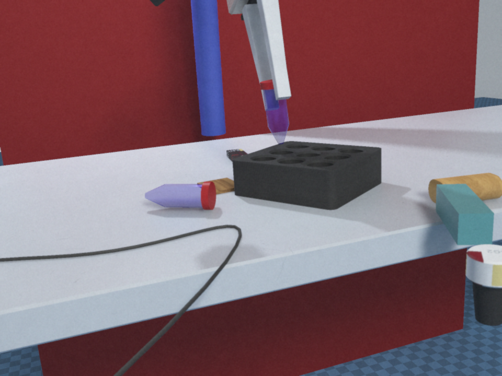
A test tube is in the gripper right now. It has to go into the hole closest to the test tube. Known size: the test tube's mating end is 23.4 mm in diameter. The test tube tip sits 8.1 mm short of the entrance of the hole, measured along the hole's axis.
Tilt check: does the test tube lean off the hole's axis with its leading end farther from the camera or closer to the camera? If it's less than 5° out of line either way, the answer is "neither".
neither
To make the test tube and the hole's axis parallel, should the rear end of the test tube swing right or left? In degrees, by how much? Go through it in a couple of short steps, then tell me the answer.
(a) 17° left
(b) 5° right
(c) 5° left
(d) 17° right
Leading end at [280, 143]
50 mm back along its center line: [275, 98]
If it were straight, that would be at [278, 98]
The difference has a component of 3.7 px left
At about 0.92 px/mm, that's 3.7 / 0.92 = 4.0 mm
Its rear end leans asin(4.0 / 50) = 5° that way, so its leading end points right
Answer: b
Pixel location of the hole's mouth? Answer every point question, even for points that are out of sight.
[281, 151]
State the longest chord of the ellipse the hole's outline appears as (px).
24 px
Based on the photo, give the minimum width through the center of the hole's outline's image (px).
5 px
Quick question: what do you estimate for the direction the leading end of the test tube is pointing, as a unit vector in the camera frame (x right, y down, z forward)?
[0.14, 0.95, 0.29]
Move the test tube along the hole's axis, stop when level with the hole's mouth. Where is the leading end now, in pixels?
[281, 150]
